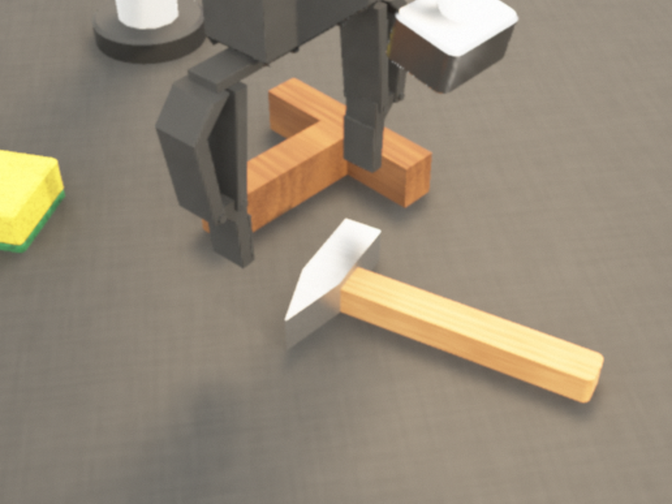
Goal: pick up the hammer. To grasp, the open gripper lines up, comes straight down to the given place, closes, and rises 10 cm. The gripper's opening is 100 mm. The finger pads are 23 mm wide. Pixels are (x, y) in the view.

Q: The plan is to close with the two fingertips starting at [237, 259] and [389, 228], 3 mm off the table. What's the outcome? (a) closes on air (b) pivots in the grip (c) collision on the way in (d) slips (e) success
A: d
